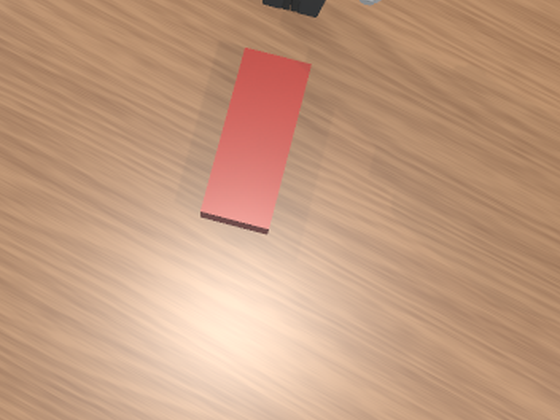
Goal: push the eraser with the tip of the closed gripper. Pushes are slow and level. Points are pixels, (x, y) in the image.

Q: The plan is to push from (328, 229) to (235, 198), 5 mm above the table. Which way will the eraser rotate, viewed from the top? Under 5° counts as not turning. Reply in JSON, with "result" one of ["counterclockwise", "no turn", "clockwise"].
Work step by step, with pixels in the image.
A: In the image, it goes mostly left.
The center of mass is at (256, 140).
The push's line passes below the center of mass.
Pushing left, below the center of mass, turns it clockwise.
Answer: {"result": "clockwise"}
